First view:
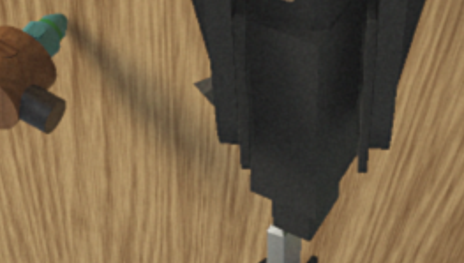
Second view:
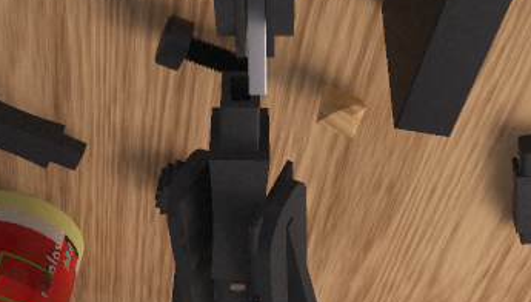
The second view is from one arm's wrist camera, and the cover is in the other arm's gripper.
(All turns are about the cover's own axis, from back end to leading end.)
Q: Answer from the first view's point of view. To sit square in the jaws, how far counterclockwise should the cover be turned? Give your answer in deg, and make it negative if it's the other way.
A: 26
